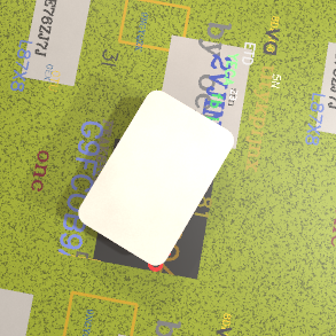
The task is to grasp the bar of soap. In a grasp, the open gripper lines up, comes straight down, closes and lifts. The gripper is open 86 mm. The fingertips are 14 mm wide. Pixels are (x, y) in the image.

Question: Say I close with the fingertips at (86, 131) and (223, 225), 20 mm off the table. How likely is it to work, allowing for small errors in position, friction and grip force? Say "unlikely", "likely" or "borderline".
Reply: likely
